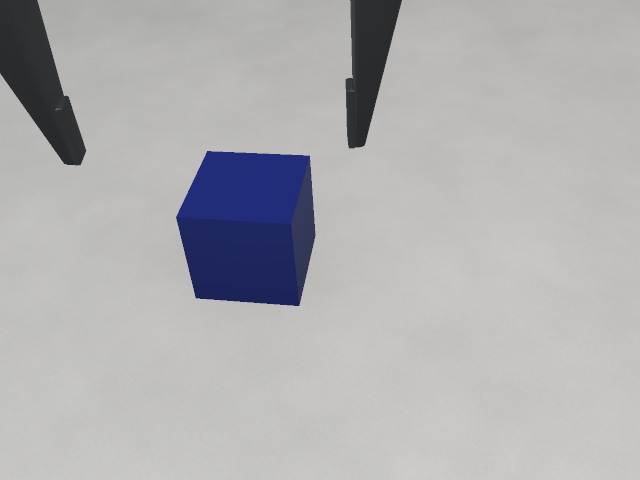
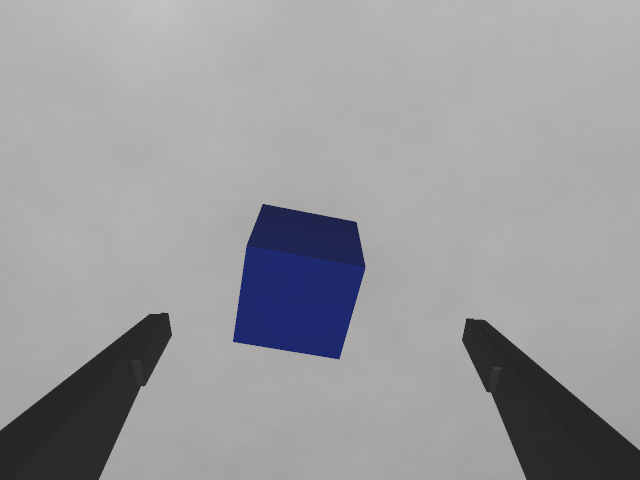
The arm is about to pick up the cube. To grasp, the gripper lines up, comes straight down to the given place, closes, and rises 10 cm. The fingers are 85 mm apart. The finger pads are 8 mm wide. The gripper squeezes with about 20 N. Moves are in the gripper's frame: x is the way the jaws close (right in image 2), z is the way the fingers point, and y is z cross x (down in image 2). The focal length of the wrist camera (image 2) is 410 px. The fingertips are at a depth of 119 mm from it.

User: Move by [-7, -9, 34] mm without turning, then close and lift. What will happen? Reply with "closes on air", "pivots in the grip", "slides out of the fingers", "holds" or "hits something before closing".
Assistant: holds

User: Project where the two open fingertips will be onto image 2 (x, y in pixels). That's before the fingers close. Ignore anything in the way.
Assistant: [180, 244] and [418, 248]

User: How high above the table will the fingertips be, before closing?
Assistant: 23 mm
